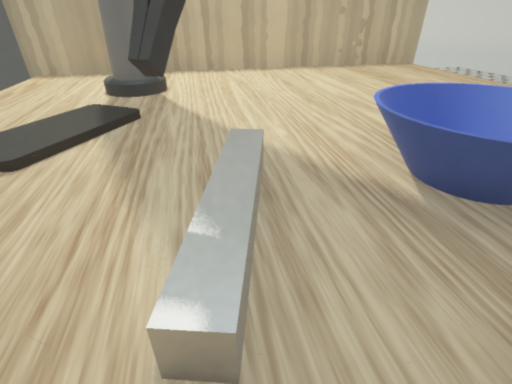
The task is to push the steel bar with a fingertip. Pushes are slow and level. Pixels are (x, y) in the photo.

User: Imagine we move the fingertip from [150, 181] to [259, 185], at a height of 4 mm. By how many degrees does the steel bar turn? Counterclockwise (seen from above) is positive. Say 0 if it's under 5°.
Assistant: -21
